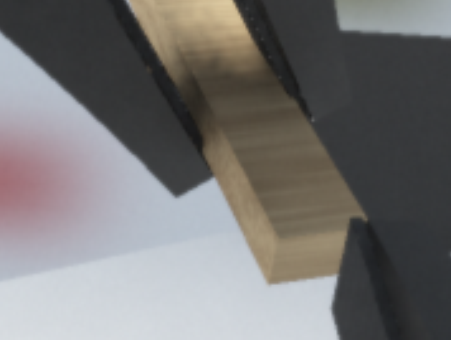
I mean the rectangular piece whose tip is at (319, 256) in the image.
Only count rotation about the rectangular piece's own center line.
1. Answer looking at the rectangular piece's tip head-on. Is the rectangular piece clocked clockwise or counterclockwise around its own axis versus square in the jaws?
clockwise
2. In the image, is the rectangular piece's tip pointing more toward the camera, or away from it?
toward
